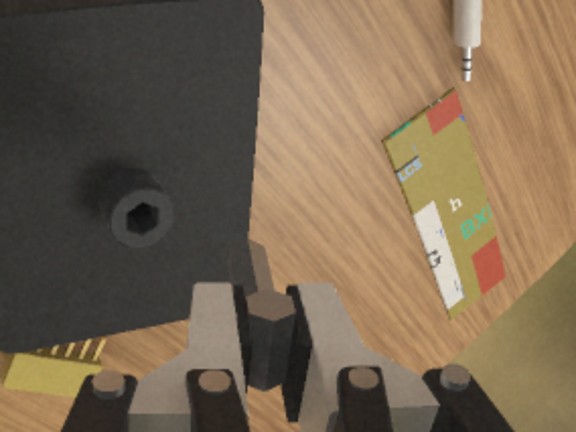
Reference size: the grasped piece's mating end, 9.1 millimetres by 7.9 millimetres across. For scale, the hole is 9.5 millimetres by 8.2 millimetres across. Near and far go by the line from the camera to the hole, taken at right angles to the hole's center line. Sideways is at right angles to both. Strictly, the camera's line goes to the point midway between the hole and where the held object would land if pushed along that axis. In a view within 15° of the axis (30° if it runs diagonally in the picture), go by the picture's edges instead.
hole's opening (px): (142, 219)
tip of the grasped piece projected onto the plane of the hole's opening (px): (197, 190)
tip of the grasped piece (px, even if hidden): (245, 254)
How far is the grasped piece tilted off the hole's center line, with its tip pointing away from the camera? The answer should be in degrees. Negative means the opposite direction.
+10
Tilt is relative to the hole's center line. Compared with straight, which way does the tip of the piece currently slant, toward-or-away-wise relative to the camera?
Away from the camera
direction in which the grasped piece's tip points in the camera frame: [0.00, -0.56, 0.83]
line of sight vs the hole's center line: 34 degrees
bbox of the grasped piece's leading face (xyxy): [230, 239, 261, 267]
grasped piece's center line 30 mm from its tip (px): (262, 343)
